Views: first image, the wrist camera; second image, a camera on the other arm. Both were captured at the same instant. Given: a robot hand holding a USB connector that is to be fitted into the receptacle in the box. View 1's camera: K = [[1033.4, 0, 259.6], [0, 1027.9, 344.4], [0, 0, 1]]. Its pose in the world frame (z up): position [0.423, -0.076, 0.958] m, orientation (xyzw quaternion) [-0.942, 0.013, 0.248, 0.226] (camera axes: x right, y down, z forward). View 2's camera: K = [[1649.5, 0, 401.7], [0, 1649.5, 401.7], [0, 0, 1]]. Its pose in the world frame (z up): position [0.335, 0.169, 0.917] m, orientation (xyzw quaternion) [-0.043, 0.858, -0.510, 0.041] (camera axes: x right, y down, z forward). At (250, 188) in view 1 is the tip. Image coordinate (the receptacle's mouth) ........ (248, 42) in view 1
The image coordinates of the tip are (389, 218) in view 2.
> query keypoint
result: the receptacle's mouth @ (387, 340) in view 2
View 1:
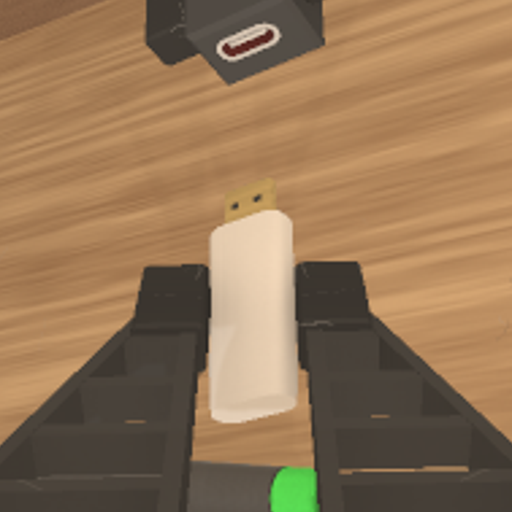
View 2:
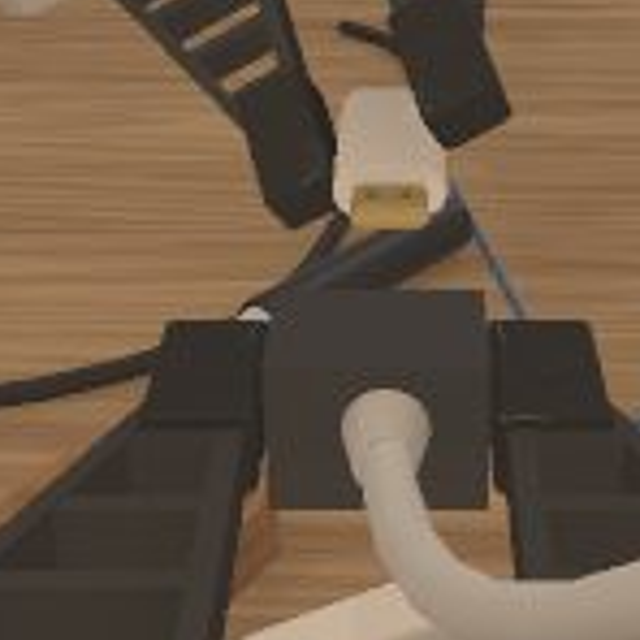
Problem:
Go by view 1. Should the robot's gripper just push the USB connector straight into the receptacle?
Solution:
Yes. It's lined up and straight, so slide it straight in.

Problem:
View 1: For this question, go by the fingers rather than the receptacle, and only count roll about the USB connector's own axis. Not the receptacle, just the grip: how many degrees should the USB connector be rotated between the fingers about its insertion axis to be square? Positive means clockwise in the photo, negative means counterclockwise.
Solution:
29°
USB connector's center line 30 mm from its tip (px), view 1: (253, 371)
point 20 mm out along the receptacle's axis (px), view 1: (249, 140)
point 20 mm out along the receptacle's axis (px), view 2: (388, 252)
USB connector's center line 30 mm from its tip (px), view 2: (390, 124)
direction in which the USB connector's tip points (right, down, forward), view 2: [0.00, 0.47, -0.88]
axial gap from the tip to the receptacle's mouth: 29.1 mm
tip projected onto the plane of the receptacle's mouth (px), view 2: (387, 340)
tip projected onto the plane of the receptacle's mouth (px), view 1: (248, 42)

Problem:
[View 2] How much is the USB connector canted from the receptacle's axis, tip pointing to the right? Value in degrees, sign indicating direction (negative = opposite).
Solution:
0
